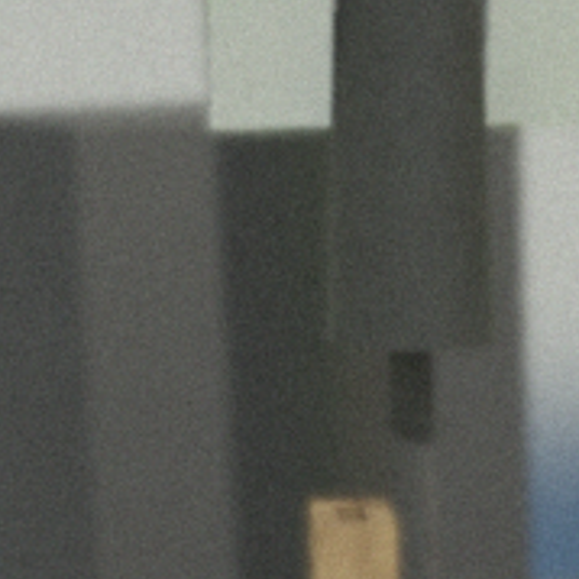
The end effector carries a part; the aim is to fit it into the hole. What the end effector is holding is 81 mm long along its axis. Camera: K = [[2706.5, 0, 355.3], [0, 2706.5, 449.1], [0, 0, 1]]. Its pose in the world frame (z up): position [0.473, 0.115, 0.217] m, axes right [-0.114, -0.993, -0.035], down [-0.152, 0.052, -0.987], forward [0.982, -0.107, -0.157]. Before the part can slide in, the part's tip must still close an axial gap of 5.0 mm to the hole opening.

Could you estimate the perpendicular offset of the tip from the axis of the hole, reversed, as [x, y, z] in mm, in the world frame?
[3.2, 3.3, 0.1]

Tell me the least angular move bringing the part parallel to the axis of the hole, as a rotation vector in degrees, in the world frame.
[0, 0, 0]

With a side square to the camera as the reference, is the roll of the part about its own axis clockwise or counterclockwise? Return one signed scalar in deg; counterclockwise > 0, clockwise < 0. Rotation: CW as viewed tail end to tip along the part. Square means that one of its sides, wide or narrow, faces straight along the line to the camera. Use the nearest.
24.4

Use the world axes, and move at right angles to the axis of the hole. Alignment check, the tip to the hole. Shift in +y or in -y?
+y

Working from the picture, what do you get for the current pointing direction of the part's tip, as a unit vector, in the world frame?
[0.00, 0.02, -1.00]

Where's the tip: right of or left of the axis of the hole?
right

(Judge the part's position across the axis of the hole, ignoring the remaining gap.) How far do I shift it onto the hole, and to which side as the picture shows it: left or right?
4 mm to the left

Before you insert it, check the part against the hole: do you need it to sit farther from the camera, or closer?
Farther

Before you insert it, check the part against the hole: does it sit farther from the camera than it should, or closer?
Closer

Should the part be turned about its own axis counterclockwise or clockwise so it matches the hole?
clockwise

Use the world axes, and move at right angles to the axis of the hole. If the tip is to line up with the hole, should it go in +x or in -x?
+x

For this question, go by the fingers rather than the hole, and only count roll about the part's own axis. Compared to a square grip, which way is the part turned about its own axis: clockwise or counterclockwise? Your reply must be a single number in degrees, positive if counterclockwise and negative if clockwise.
20.0
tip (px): [411, 439]
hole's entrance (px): [352, 513]
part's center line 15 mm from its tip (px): [408, 188]
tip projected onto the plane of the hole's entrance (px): [412, 520]
